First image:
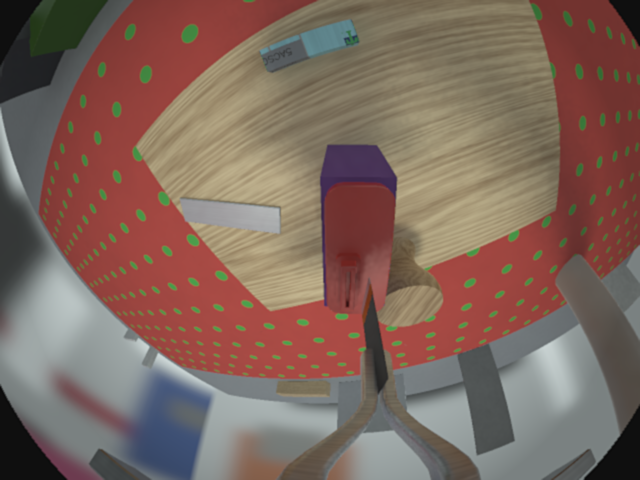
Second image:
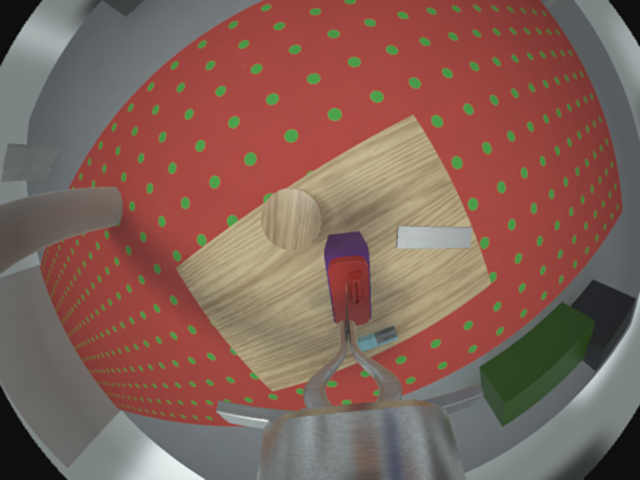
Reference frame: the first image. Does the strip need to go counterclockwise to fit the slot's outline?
Yes

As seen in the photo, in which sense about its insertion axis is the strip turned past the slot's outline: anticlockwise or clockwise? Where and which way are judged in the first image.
clockwise

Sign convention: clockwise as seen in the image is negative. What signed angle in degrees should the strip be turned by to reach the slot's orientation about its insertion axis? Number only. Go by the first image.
6

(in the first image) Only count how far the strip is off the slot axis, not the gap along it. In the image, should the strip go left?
Yes

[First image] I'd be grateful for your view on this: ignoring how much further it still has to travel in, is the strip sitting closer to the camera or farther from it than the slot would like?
farther

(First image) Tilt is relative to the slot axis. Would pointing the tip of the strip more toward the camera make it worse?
Yes

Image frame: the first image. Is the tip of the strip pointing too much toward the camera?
Yes
